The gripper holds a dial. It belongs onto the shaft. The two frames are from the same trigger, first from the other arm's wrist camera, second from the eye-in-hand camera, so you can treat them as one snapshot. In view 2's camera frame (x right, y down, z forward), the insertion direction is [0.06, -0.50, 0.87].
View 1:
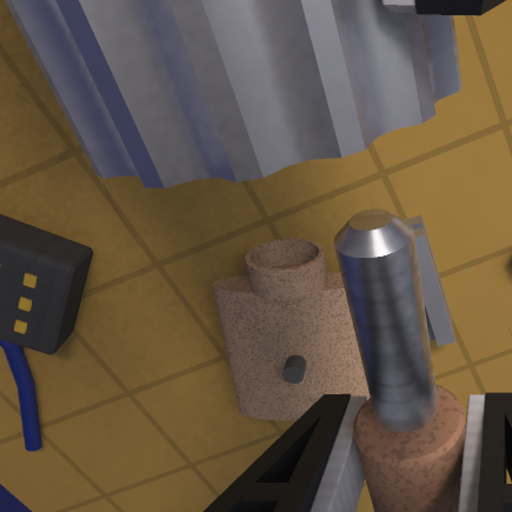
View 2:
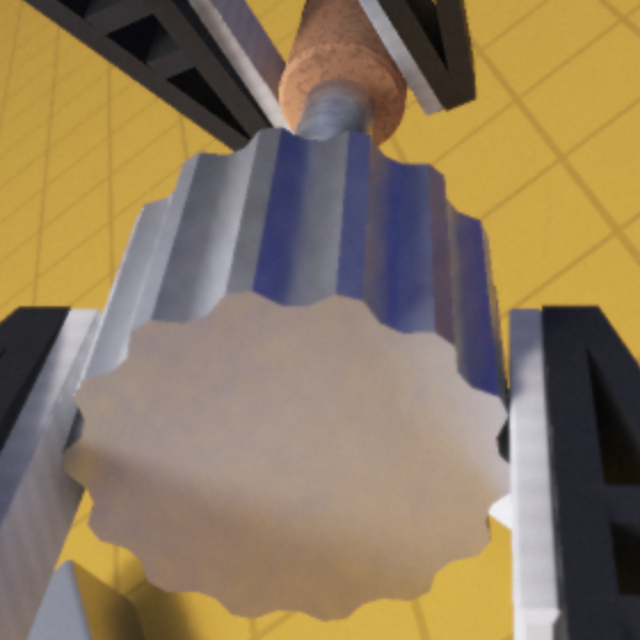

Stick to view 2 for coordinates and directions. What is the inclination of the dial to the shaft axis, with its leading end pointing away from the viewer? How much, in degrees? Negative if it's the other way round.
+1
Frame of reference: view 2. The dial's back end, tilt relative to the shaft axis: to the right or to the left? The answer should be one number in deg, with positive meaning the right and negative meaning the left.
+3
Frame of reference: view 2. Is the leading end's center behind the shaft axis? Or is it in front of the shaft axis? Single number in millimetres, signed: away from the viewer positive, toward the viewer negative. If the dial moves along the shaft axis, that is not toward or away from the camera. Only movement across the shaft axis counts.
-5.8
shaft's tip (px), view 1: [370, 219]
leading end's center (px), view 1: [281, 106]
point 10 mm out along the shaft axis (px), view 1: [351, 116]
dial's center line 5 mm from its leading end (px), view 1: [260, 38]
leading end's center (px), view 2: [311, 286]
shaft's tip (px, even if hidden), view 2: [307, 250]
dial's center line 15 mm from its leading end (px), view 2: [296, 423]
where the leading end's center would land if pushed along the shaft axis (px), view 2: [330, 199]
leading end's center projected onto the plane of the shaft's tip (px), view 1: [316, 242]
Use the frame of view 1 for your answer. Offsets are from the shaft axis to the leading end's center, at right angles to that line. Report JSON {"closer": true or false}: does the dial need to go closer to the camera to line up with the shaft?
{"closer": false}
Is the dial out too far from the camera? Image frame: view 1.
No
